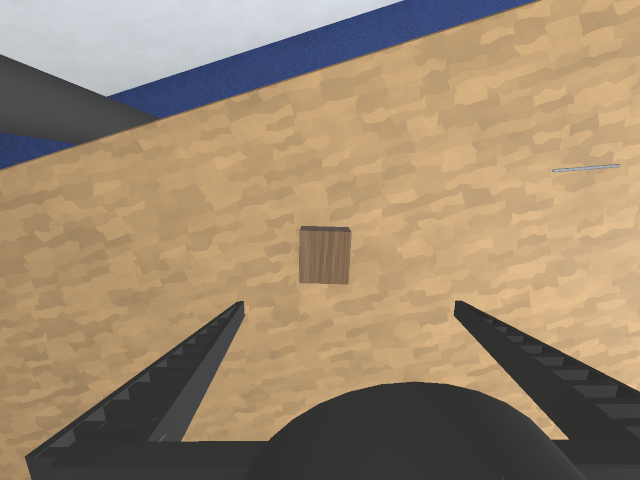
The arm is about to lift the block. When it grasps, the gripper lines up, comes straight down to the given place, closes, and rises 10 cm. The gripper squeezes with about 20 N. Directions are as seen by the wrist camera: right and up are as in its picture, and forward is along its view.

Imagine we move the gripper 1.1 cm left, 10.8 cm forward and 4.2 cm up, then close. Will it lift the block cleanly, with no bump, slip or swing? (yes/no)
yes
